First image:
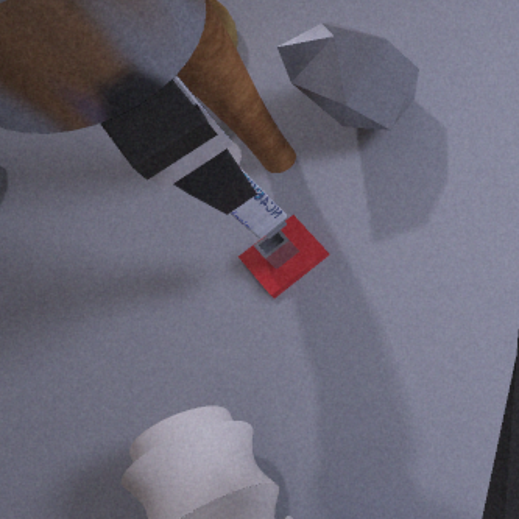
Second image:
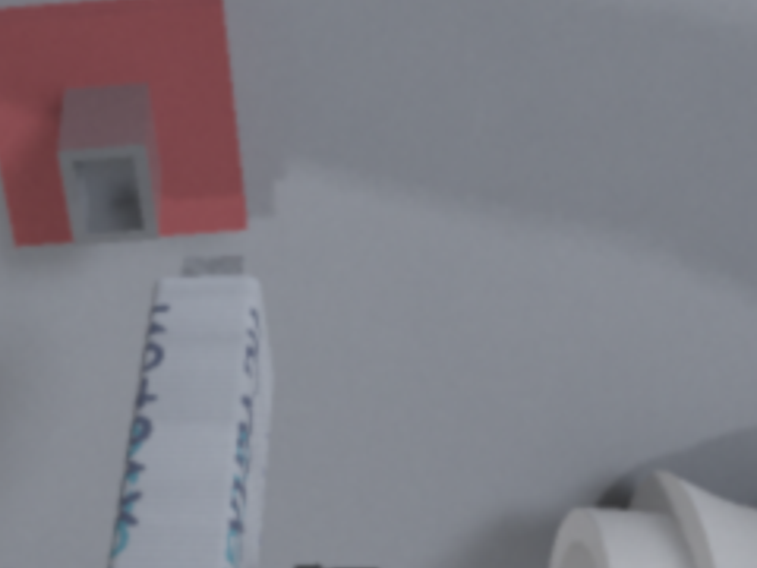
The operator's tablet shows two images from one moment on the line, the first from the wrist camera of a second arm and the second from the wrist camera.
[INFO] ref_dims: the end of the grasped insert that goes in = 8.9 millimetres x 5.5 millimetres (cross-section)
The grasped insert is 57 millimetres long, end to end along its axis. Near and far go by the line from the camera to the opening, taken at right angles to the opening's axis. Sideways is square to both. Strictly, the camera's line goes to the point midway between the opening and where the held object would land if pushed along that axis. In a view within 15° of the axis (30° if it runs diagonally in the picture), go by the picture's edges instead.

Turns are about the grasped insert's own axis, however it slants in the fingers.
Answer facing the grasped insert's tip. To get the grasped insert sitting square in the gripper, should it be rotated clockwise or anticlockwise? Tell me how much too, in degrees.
Anticlockwise, 4°
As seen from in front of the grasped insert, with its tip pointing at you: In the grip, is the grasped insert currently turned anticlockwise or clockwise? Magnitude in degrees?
Clockwise, 4°
